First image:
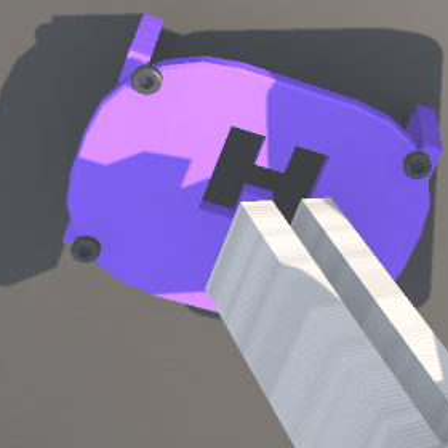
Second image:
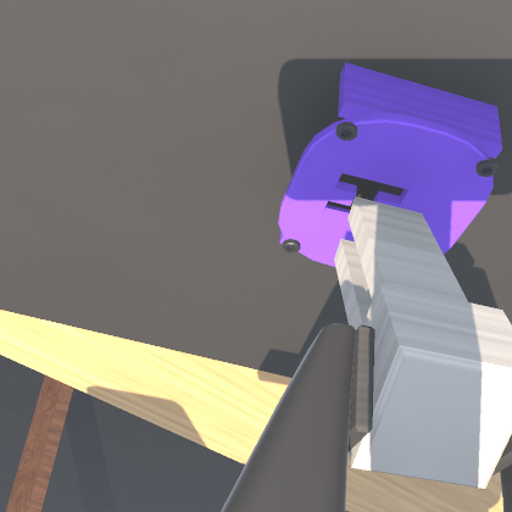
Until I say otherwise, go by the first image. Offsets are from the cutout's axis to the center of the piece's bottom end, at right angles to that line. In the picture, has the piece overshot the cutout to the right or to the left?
It has overshot to the right.
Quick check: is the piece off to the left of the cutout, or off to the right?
It's off to the right.
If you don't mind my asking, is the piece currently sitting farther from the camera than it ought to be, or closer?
farther
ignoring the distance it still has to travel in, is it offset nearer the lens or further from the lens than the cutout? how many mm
further from the lens, 3 mm
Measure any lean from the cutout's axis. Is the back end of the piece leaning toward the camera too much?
No
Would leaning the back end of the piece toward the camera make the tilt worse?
No
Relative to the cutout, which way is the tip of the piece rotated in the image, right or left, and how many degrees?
Left, 29.0 degrees
